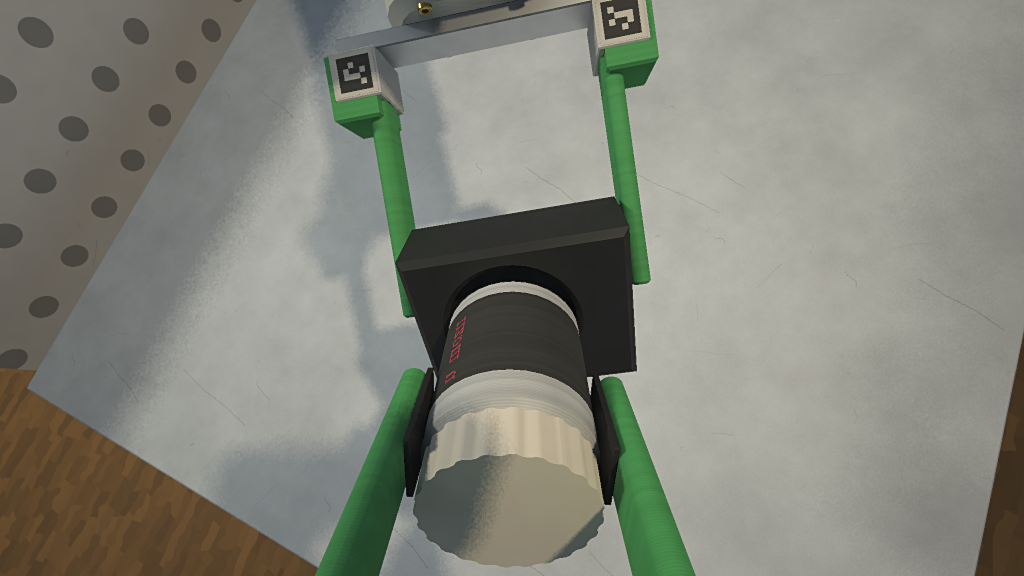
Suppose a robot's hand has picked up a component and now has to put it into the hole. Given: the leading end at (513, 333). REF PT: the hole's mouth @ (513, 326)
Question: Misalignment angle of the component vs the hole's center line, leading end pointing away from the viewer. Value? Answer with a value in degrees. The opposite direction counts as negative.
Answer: 0
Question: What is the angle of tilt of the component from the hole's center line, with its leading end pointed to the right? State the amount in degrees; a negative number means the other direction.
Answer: 0
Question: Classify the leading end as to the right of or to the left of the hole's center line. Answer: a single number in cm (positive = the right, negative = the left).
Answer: 0.02
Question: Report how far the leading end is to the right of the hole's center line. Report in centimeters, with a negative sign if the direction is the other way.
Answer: 0.02
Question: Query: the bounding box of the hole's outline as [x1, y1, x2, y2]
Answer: [449, 270, 577, 375]
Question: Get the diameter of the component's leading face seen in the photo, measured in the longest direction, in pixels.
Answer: 115
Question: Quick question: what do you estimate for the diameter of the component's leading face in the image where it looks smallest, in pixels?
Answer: 92
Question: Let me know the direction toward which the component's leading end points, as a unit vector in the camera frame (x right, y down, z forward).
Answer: [0.02, -0.52, 0.85]
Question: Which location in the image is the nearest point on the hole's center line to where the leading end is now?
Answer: (512, 333)
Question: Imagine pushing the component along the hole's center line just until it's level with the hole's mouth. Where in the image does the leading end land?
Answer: (513, 326)
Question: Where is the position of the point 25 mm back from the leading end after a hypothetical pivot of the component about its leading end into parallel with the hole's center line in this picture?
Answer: (512, 386)
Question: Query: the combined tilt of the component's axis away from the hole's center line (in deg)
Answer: 0
